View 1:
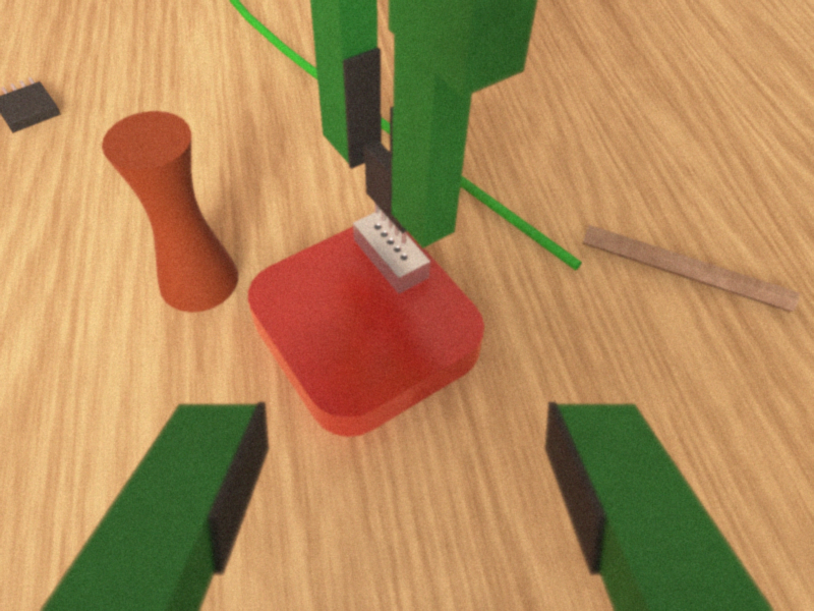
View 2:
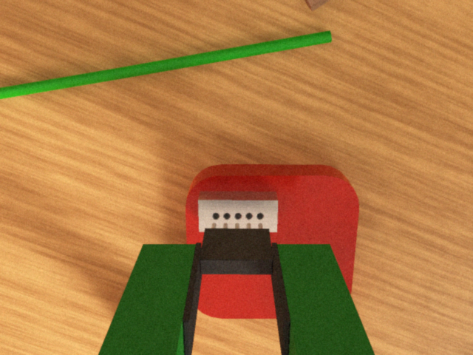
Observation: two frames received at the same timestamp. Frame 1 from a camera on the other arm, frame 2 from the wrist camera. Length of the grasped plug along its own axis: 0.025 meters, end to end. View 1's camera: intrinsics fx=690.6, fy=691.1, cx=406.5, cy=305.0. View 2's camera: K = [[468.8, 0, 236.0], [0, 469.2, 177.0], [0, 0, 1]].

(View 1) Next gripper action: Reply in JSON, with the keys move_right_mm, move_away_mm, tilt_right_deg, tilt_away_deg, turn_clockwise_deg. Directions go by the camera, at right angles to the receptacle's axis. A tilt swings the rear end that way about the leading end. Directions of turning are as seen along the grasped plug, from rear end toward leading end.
{"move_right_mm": 0.1, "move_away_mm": -0.2, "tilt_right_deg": 0, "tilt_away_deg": 0, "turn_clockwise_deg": 0}
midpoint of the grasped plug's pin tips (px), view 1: [390, 226]
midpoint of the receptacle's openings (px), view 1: [390, 241]
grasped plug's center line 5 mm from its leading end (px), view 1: [390, 214]
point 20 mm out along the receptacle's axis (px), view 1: [390, 193]
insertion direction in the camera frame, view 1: [-0.02, 0.58, 0.81]
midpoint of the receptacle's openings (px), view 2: [238, 216]
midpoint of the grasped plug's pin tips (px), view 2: [237, 224]
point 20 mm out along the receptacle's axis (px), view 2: [237, 246]
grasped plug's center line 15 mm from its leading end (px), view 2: [236, 248]
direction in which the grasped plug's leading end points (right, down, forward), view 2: [0.01, -0.33, 0.94]
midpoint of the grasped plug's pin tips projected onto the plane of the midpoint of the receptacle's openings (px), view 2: [237, 216]
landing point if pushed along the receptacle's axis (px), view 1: [390, 241]

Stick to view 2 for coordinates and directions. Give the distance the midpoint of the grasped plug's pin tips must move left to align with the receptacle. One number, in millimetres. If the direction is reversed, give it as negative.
0
